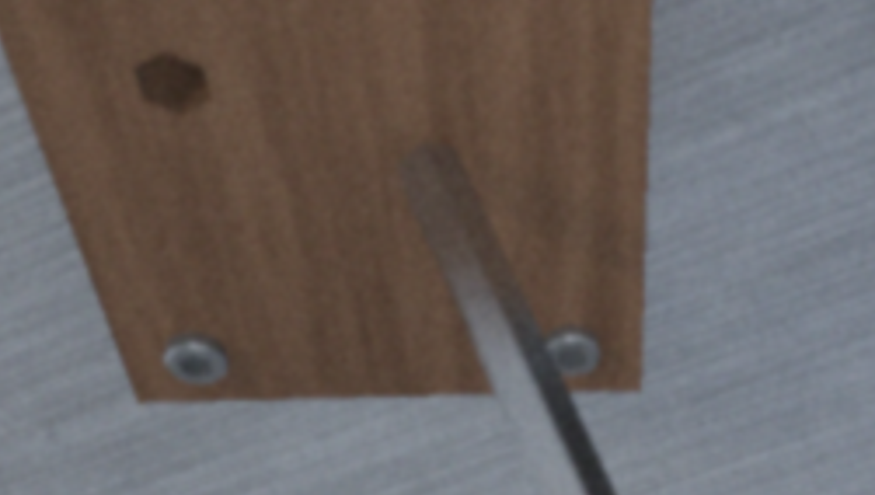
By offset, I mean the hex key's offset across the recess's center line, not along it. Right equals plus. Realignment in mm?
-15 mm

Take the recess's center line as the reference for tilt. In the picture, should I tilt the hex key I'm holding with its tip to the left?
No

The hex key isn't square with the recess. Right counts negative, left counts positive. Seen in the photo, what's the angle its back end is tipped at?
-17°

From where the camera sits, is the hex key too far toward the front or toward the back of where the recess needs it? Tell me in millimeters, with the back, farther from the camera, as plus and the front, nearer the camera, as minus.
+2 mm
